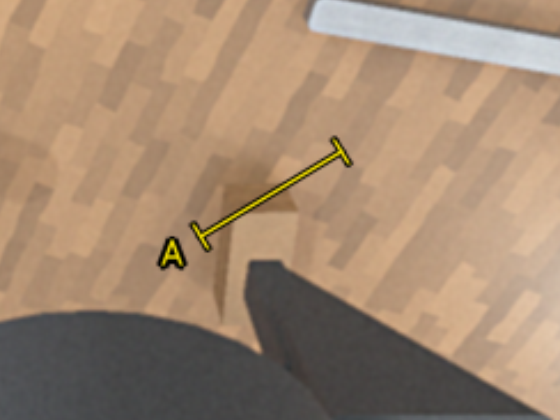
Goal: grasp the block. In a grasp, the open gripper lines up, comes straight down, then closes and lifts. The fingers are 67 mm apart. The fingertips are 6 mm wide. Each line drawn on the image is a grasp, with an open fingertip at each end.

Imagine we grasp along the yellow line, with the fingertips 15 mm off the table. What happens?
It slips out as the fingers close.
